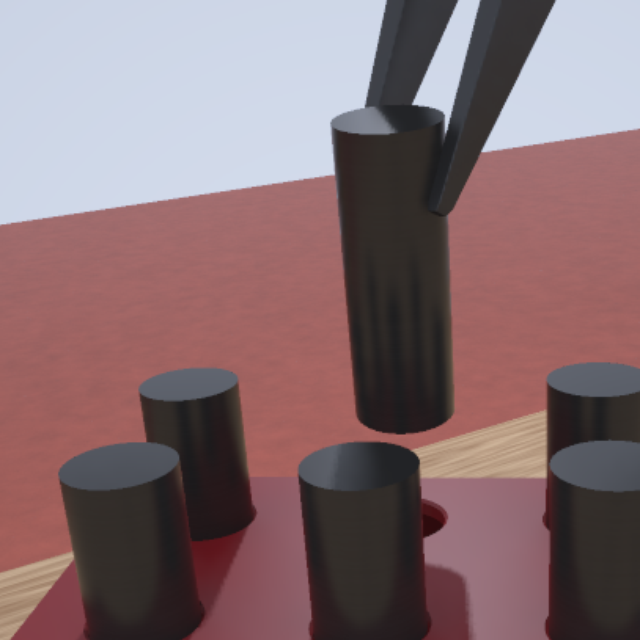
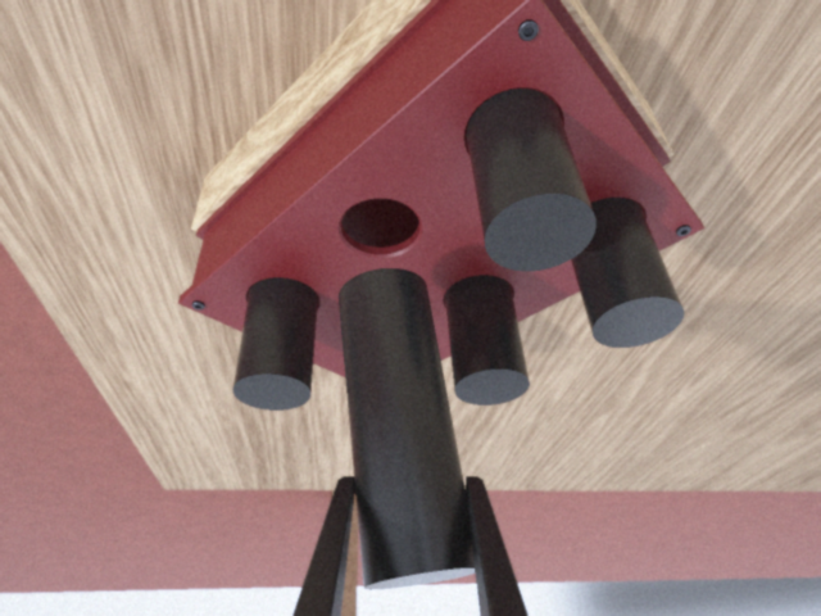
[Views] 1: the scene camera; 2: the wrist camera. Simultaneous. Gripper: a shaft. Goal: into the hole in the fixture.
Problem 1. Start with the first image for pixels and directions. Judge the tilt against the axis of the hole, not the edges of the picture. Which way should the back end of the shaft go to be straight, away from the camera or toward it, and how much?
Away from the camera, 8 degrees.

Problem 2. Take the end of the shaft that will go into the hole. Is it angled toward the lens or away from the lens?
Away from the lens

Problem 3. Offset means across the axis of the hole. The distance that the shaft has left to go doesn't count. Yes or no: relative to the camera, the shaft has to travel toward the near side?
Yes

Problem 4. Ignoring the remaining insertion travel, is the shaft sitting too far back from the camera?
Yes.

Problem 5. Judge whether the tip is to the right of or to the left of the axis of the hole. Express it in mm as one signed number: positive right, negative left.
3.9

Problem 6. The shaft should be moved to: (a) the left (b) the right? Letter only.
a
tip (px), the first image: x=405, y=409
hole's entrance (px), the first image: x=396, y=518
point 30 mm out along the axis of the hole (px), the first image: x=390, y=413
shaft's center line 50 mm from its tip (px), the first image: x=393, y=222
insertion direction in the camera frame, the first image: [0.05, 0.92, 0.39]
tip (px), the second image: x=383, y=294
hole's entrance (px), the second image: x=380, y=229
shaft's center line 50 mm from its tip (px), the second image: x=407, y=469
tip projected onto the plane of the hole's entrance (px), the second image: x=382, y=219
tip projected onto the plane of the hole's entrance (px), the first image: x=410, y=513
